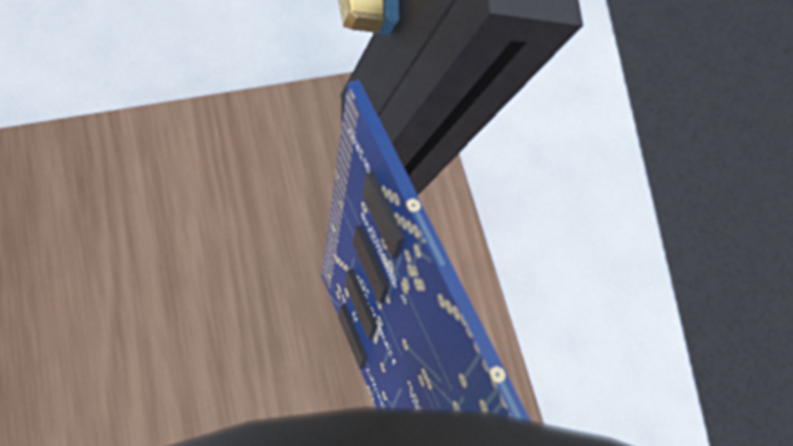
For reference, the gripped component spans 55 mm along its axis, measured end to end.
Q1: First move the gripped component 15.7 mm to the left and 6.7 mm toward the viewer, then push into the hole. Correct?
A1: Not yet. That move goes the wrong way. Tilt the gripped component's back end 20° to the left and 8° away from the viewer, pivoting on its leading end. Turn it 7° clockwise, as seen from its back end. Shift the gripped component 15.7 mm to the right and 6.7 mm toward the viewer. Then guide it straight in.
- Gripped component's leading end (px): (336, 196)
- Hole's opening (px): (436, 136)
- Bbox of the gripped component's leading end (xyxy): [321, 83, 358, 273]
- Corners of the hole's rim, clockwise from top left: (510, 41), (526, 43), (389, 198), (377, 198)
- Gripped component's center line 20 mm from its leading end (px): (388, 311)
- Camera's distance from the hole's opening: 11.5 cm
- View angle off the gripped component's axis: 64°
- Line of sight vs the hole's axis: 67°
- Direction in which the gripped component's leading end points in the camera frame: [-0.43, -0.78, 0.45]
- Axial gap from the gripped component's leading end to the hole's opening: 6.1 mm
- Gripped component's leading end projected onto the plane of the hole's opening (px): (335, 159)
